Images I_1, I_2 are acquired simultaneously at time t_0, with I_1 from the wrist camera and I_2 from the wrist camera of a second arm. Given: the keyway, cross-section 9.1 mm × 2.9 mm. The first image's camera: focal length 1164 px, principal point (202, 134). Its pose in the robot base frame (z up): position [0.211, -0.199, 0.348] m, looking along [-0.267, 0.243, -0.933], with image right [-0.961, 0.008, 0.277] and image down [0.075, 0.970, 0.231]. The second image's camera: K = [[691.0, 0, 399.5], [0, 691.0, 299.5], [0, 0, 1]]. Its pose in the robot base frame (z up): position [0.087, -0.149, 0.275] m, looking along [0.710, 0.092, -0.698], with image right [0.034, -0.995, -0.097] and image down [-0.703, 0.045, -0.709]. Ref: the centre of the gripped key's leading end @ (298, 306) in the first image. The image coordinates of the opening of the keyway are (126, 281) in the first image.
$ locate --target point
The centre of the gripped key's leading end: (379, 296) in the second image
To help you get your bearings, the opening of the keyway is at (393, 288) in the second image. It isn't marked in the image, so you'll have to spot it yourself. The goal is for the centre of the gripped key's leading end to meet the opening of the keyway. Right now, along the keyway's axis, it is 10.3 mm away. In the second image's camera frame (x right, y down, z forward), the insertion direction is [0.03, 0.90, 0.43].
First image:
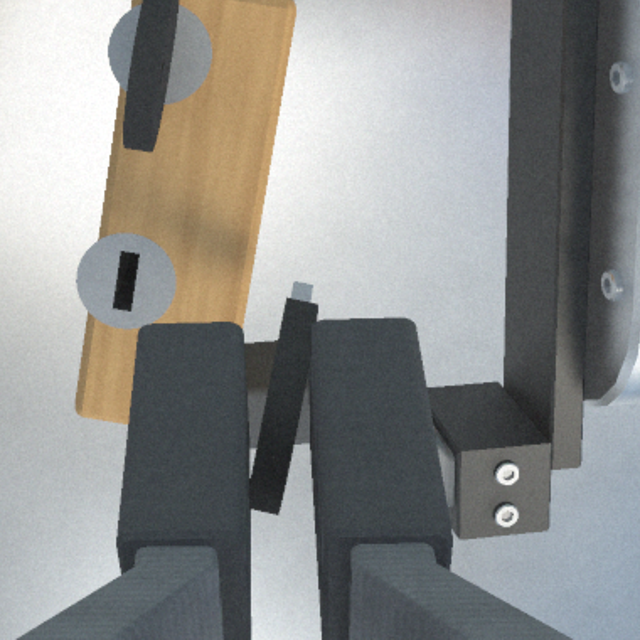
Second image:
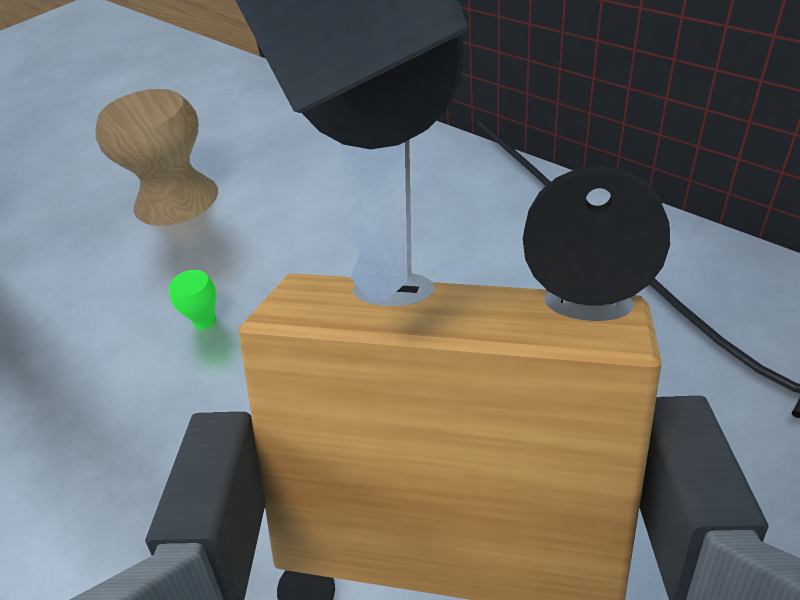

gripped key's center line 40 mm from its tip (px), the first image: (277, 433)
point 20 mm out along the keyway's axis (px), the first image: (108, 329)
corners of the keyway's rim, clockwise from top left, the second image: (371, 283), (419, 286), (416, 293), (367, 290)
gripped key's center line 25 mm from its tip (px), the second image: (373, 116)
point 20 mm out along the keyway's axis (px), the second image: (389, 181)
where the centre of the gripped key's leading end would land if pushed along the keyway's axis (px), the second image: (382, 358)
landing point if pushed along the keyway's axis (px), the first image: (296, 282)
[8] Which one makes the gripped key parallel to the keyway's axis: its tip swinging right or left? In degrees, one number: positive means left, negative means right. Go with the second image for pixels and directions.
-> -0.6
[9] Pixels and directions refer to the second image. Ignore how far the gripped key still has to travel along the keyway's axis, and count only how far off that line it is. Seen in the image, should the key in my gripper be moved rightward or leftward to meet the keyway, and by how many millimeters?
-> Rightward, 2.3 mm
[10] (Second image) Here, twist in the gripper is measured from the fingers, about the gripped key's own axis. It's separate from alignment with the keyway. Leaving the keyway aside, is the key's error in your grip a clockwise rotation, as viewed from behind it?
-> Yes
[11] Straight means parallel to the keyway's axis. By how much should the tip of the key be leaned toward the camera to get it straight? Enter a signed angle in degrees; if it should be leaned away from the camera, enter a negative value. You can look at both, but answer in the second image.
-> -4.9°
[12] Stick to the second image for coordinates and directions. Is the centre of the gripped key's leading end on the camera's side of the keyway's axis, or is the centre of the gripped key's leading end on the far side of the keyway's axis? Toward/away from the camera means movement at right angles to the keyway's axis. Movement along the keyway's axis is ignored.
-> camera's side
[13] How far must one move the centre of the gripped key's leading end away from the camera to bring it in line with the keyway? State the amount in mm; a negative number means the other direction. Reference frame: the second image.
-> 25.0
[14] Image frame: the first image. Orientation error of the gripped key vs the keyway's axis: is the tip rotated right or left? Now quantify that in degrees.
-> right, 4.9°
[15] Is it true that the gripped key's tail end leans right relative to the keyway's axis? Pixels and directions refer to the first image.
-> no
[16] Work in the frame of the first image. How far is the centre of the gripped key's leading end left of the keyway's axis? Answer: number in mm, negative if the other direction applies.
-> -24.9
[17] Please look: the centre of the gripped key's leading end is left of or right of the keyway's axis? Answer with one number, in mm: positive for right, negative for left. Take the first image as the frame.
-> 24.9
